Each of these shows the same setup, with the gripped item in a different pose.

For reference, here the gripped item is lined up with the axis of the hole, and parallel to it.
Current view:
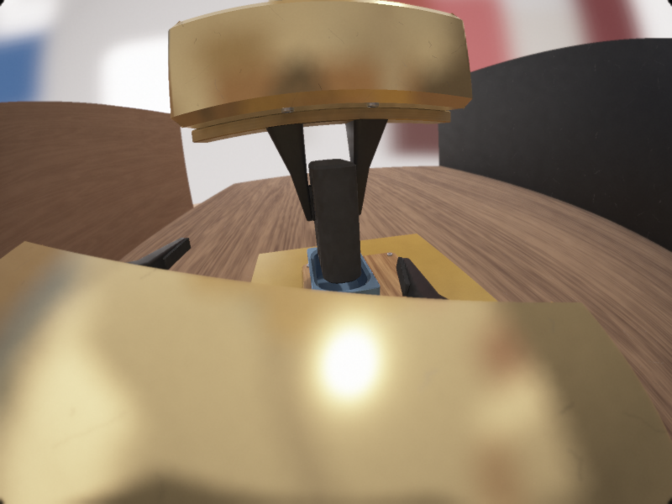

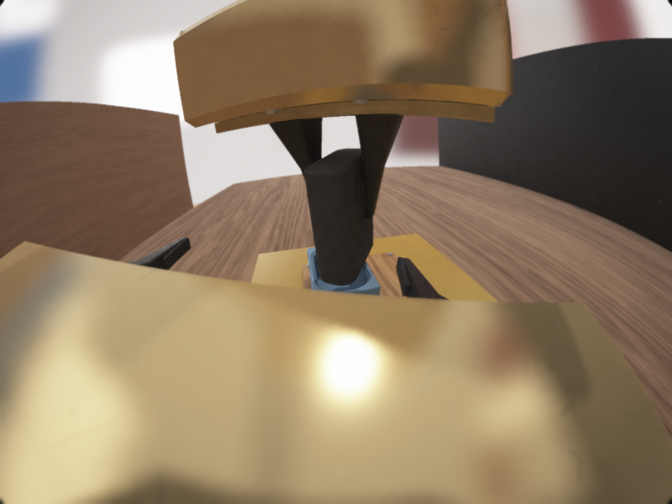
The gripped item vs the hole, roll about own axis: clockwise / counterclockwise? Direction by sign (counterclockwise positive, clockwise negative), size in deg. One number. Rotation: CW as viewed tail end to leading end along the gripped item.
-31

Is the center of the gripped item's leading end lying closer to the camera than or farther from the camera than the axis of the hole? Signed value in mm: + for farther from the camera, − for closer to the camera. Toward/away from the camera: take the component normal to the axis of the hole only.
-2

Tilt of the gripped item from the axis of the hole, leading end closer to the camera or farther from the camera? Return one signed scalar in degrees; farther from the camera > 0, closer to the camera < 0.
9

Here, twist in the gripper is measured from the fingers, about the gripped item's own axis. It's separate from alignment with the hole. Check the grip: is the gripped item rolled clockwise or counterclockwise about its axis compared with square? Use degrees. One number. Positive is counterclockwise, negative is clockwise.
0

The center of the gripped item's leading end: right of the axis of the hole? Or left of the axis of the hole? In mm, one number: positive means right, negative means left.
6

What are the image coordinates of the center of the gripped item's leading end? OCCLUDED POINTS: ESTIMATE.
(348, 259)

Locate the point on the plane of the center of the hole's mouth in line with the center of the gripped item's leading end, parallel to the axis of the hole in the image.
(349, 265)

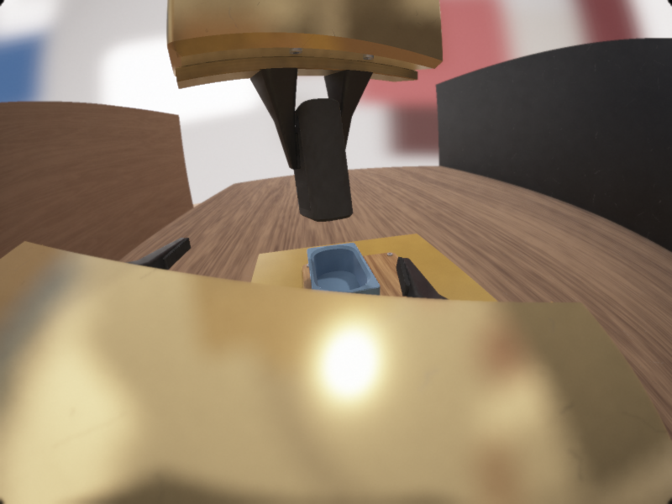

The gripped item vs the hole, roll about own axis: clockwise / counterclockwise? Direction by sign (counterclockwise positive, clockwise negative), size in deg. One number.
11

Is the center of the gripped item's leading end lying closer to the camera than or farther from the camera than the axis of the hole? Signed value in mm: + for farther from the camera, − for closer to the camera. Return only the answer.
2

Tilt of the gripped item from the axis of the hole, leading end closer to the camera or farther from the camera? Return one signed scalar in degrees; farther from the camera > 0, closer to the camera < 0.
-8

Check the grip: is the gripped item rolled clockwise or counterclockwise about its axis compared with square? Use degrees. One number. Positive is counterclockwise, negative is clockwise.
-10

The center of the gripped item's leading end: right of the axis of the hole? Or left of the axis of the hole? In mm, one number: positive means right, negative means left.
-5

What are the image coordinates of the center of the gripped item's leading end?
(323, 215)

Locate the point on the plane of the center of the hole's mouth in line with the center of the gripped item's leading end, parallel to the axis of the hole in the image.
(328, 263)

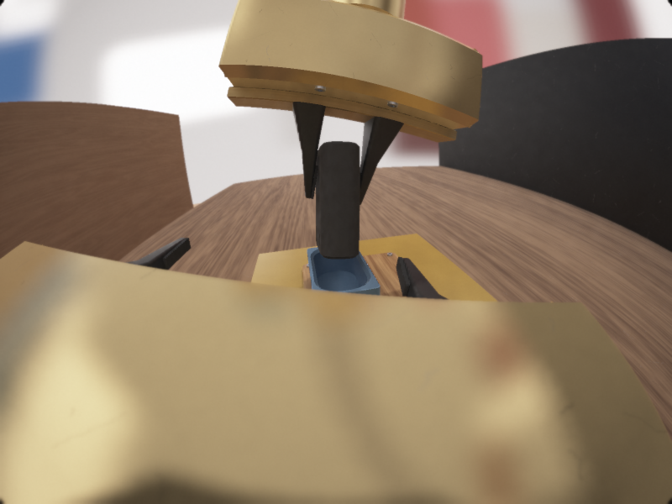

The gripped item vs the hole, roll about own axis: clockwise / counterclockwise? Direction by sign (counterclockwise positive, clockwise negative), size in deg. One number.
0

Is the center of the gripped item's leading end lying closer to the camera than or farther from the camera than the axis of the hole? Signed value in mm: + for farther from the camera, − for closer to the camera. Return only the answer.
4

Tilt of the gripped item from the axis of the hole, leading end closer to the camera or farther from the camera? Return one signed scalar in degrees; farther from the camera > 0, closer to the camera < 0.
-12

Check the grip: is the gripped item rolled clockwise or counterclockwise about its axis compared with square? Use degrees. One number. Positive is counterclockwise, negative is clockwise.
-1

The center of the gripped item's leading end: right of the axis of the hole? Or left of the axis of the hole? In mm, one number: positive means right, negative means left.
-1

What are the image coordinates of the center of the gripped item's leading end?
(335, 249)

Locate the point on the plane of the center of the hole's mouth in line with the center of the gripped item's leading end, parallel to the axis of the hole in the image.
(336, 261)

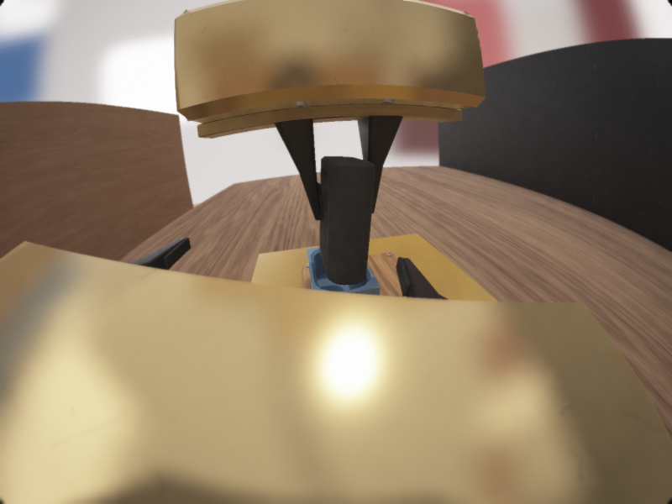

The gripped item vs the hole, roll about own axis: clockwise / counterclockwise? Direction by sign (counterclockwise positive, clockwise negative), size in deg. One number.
1

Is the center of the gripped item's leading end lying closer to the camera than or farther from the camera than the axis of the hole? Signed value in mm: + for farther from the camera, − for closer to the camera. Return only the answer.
-3

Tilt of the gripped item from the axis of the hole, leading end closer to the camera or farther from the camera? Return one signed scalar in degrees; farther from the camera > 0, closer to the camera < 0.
1

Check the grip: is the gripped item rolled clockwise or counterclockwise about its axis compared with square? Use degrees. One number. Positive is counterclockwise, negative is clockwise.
0

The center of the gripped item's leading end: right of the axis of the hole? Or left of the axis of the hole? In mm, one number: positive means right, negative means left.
2

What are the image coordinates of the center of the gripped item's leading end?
(340, 264)

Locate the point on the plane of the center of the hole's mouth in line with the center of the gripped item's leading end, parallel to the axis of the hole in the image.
(340, 266)

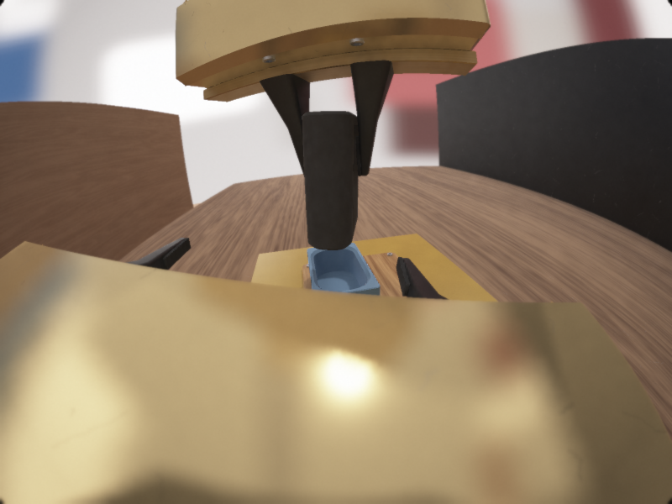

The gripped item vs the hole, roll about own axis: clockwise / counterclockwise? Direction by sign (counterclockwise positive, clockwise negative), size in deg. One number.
-18

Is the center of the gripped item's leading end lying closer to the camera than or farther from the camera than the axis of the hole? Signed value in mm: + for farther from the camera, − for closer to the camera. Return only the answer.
-8

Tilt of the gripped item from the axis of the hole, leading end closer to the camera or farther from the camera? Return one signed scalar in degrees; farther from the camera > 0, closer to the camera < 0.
4

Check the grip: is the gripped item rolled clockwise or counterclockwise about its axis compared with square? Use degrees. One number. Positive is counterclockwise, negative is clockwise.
5

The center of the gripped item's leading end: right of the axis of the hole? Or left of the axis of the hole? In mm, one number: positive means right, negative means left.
0

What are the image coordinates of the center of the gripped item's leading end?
(335, 230)

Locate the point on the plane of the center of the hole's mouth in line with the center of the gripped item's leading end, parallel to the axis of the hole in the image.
(338, 271)
